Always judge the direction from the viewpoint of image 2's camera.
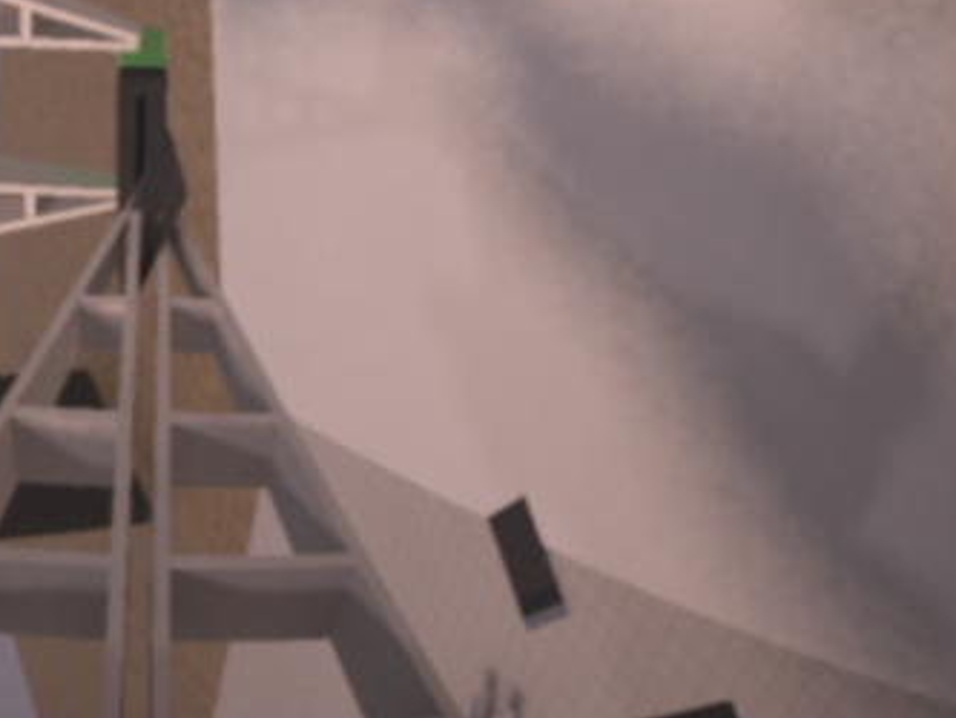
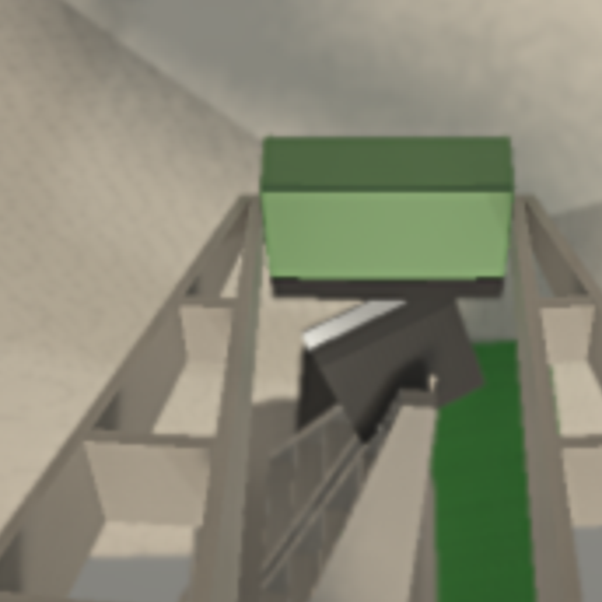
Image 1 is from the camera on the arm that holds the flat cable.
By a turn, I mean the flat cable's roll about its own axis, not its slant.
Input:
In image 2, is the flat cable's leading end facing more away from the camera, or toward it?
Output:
Toward
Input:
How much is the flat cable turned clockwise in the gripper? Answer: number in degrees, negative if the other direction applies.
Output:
-23.4
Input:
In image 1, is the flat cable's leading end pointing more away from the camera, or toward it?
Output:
Away
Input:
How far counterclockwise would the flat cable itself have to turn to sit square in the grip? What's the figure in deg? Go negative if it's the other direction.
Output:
-23.4
